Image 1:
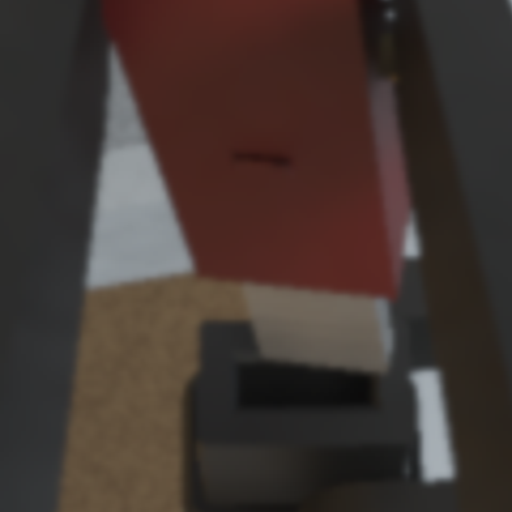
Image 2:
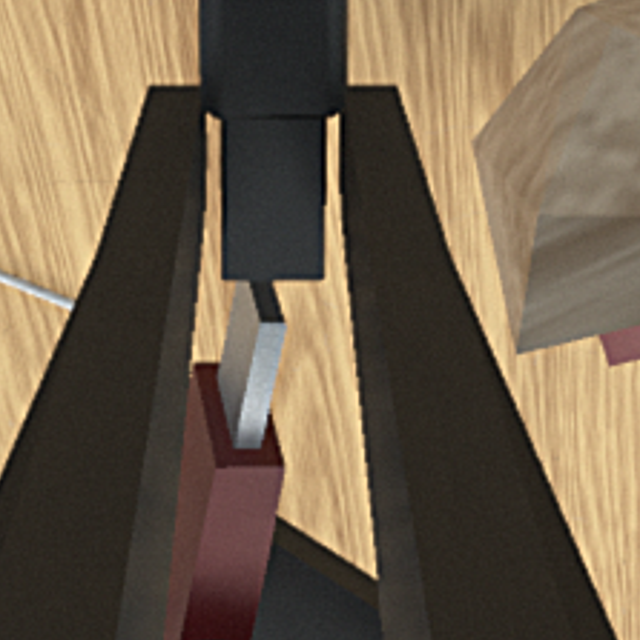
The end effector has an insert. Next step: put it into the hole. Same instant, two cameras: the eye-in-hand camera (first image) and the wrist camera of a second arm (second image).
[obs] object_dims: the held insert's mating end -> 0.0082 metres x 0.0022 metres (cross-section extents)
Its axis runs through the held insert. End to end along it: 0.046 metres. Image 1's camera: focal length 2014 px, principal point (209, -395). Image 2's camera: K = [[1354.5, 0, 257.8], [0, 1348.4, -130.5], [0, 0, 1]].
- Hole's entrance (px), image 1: (304, 381)
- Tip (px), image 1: (328, 350)
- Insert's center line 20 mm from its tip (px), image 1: (288, 175)
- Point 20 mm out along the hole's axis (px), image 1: (309, 267)
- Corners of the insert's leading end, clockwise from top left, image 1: (271, 328), (390, 342), (386, 372), (265, 358)
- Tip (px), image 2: (263, 290)
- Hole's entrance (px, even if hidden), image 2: (271, 237)
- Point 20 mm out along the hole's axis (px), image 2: (271, 453)
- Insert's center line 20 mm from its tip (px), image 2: (223, 480)
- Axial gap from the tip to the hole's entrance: 3.9 mm
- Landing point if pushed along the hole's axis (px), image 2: (263, 245)
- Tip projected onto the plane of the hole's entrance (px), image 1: (326, 370)
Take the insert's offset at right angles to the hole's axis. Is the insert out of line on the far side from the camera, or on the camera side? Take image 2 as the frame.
On the camera side, 1.5 mm.
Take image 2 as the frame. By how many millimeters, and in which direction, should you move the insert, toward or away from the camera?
1.5 mm away from the camera
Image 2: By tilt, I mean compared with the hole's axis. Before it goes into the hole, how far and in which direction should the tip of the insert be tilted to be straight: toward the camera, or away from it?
7° away from the camera
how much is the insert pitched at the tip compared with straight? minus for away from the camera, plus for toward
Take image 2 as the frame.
+7°
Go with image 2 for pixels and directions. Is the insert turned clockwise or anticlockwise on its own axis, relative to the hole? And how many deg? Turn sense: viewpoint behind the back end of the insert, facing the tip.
11 degrees clockwise
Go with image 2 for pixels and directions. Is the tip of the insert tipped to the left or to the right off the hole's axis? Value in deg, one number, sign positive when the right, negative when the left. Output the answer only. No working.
10
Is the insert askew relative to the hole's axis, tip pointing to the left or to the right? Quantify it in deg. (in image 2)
10 degrees right
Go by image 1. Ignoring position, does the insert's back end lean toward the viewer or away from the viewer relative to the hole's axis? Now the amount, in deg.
9 degrees away
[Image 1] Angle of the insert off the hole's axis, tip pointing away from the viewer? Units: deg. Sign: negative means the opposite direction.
-9
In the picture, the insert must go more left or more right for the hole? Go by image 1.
More left
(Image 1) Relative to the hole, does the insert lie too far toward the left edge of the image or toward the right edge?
It lies too far toward the right edge.
